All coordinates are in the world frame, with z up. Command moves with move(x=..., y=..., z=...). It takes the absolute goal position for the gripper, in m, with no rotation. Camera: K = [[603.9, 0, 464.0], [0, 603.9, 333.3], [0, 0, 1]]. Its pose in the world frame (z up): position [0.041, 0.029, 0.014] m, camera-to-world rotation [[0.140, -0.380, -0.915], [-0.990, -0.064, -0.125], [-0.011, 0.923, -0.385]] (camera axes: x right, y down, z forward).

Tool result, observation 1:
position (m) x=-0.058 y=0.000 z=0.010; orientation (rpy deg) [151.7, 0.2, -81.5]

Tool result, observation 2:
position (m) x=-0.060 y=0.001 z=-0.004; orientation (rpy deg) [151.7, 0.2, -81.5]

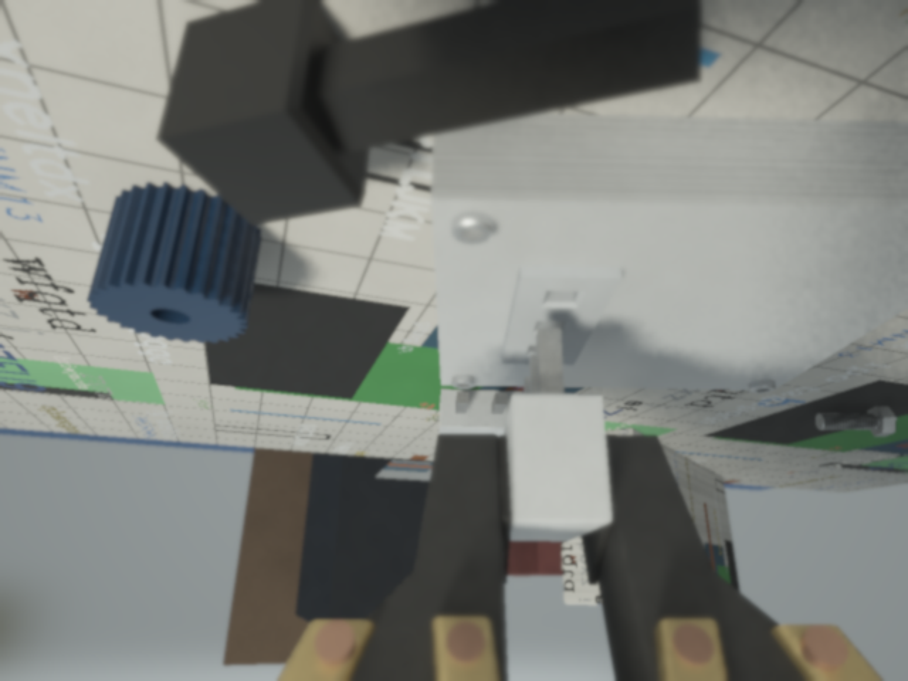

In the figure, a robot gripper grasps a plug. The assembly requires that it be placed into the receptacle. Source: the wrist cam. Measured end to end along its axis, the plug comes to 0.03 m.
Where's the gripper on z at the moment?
-0.004

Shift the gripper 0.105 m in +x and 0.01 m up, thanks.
move(x=0.045, y=0.001, z=0.006)

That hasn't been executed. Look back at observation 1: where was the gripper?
x=-0.058 y=0.000 z=0.010
